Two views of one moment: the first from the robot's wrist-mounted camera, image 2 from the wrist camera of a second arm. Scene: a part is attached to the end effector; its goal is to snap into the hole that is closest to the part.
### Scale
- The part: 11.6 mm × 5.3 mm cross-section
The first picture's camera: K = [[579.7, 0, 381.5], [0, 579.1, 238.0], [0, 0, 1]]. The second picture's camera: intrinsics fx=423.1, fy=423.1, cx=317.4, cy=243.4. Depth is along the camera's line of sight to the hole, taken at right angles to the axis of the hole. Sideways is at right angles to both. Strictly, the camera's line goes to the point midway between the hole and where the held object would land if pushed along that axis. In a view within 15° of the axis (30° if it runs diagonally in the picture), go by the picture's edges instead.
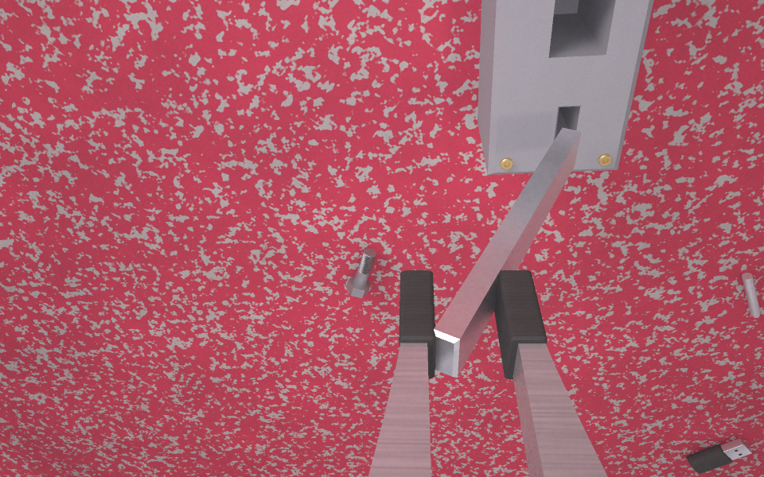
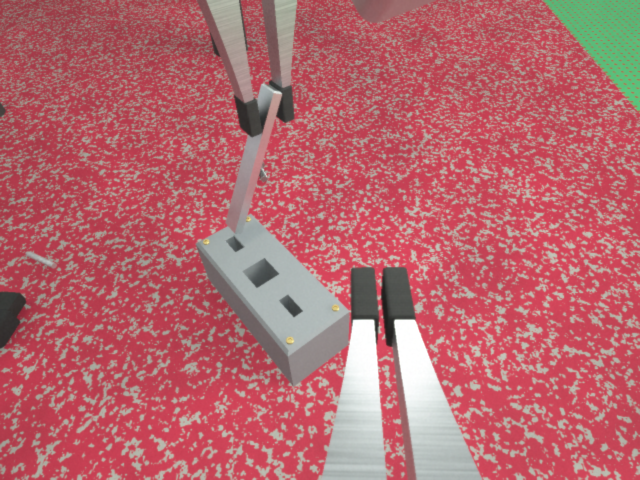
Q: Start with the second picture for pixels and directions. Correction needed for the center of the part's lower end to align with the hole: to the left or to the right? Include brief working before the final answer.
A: Leading end at x=233, y=229, hole at x=234, y=243
Gap along the axis ≈ 11.8 mm
Pushed straight in, it lands at x=236, y=242
Its miss has a component of 2.8 px to the right
Scale that way ≈ 1.63 px/mm
Offset = 2.8 / 1.63 = 1.7 mm
Answer: left
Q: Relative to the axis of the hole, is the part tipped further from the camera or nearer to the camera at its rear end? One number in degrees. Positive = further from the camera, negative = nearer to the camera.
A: +11
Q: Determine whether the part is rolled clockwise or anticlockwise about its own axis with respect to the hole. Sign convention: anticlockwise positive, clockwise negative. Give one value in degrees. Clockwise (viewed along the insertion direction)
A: -2
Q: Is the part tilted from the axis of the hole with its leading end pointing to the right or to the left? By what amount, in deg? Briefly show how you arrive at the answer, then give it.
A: Leading end at x=233, y=229
50 mm back along its center line: x=254, y=152
If it were straight, that would be at x=215, y=162
The difference has a component of 40.5 px to the right
At about 1.9 px/mm, that's 40.5 / 1.9 = 21.3 mm
Its rear end leans asin(21.3 / 50) = 25° that way, so its leading end points to the left
Answer: left, 25°
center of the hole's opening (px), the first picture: x=567, y=126
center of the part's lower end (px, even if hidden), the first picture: x=569, y=146
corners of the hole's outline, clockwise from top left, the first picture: x=559, y=108, x=580, y=107, x=574, y=144, x=554, y=144
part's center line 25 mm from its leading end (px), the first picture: x=542, y=191
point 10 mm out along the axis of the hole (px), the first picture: x=574, y=142
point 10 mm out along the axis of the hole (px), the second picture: x=231, y=232
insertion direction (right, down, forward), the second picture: [0.03, 0.66, 0.75]
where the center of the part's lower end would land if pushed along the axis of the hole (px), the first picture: x=561, y=126
